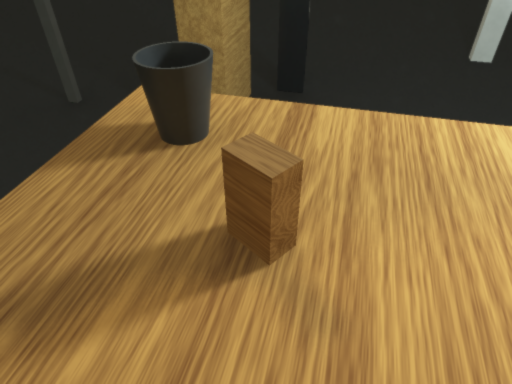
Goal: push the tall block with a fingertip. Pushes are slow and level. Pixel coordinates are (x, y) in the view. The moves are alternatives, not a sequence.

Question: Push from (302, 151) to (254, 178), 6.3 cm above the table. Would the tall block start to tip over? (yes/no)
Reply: yes

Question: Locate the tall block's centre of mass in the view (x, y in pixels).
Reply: (261, 200)

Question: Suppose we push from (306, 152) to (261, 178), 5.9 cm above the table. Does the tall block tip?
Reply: Yes
